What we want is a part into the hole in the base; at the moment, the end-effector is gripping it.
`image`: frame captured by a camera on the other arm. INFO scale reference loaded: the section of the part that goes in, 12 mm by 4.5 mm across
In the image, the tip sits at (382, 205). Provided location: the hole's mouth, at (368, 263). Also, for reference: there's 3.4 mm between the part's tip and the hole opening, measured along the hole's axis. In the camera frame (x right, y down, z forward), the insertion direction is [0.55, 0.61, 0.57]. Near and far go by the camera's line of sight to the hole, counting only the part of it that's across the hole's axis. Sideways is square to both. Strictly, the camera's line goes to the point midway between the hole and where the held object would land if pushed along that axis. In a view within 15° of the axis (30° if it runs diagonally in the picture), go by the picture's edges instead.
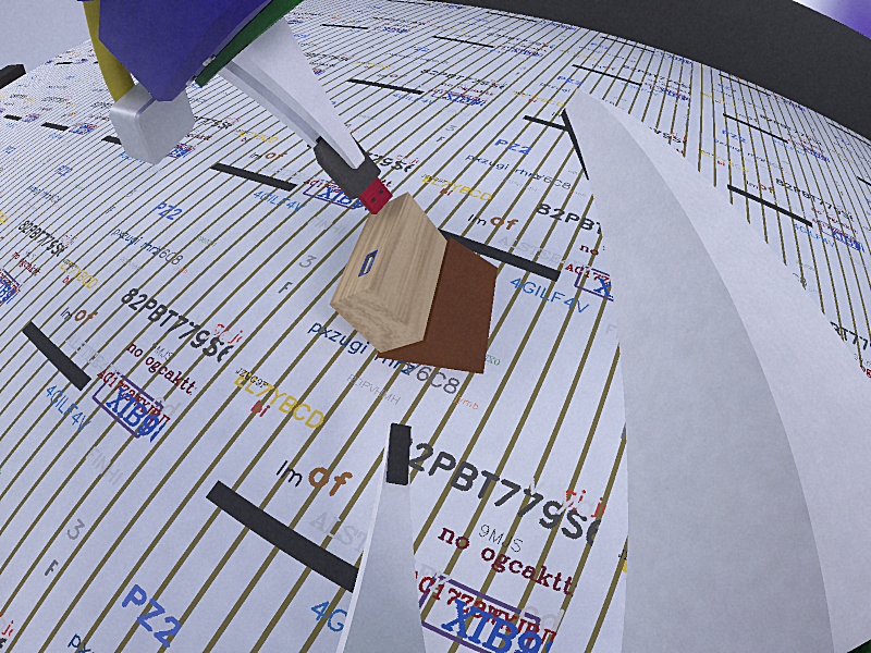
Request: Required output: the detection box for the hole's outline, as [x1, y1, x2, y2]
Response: [359, 250, 376, 275]
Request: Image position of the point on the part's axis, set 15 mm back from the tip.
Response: (361, 180)
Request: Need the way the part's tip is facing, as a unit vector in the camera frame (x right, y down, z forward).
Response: [0.55, 0.61, 0.57]
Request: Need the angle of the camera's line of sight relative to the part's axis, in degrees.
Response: 70°
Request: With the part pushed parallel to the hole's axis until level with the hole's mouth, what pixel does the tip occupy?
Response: (387, 210)
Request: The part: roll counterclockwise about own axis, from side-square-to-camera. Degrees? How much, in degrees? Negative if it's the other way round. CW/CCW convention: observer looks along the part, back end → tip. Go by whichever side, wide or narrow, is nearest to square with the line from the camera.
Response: 22
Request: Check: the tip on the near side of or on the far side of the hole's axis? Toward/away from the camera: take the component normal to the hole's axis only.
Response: Far side
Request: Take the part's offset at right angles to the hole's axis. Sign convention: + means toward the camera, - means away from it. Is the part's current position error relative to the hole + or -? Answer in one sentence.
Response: The error is -.
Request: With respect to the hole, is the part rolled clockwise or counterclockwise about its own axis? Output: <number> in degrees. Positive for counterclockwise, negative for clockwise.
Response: -34
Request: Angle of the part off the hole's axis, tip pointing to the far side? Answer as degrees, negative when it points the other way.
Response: 0
